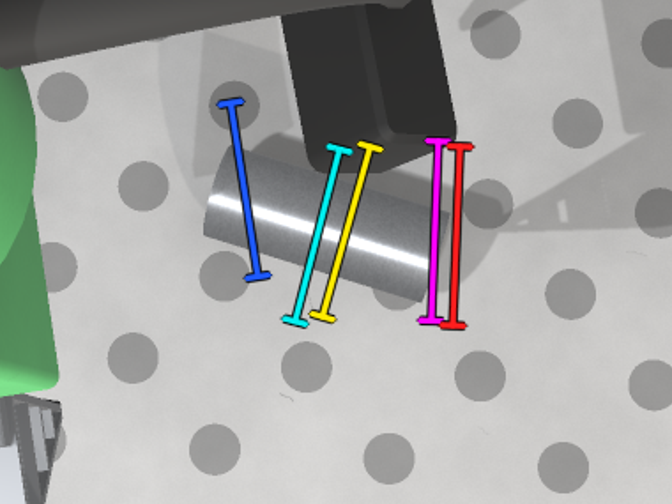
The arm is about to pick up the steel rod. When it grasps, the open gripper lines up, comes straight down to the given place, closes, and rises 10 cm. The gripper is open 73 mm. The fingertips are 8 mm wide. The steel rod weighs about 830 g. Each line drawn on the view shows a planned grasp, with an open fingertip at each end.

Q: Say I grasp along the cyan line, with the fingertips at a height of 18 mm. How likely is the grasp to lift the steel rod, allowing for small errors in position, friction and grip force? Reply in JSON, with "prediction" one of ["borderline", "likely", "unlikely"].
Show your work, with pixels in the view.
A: Open fingertips: (295, 321) and (339, 149)
Way in: clear.
The fingers overlap it by 21 mm from their tips.
Width at the pads: 38 mm
Once gripped, the pads press on it head-on.
Weight: about 830 g
Center of mass: (326, 224), 2 mm horizontally from the middle of where it's gripped
The pads can hold that.
Answer: {"prediction": "likely"}
